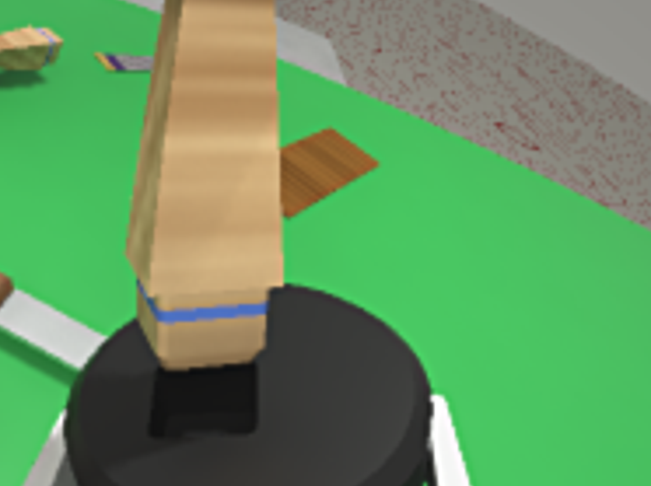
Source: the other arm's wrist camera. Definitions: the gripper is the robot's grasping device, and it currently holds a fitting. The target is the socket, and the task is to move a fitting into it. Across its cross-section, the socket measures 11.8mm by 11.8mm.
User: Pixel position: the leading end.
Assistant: (197, 345)

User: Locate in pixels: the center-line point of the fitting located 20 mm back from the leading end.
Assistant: (206, 165)

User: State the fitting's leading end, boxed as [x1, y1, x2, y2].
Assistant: [144, 323, 254, 370]

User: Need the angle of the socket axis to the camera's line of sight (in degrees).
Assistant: 46

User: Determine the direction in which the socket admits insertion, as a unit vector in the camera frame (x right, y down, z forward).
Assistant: [-0.01, 0.72, 0.69]

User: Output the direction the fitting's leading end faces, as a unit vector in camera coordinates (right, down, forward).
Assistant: [-0.11, 0.88, 0.47]

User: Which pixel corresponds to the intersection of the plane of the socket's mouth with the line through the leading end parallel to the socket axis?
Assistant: (204, 387)

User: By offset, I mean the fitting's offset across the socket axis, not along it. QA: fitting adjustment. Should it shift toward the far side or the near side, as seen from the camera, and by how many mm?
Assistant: Near side, 1.4 mm

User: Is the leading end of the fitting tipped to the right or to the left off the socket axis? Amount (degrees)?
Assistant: 9° left

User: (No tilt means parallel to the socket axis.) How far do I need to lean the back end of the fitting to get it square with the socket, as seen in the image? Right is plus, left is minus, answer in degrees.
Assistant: -9°

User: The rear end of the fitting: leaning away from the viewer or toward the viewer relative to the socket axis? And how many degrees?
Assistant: 14° away

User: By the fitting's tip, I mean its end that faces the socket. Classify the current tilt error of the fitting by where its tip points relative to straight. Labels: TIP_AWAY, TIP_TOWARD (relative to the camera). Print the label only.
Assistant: TIP_TOWARD

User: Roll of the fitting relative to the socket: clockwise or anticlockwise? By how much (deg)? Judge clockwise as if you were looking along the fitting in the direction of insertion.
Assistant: 19° anticlockwise

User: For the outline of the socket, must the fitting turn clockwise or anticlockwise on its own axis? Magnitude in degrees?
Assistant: 19° clockwise
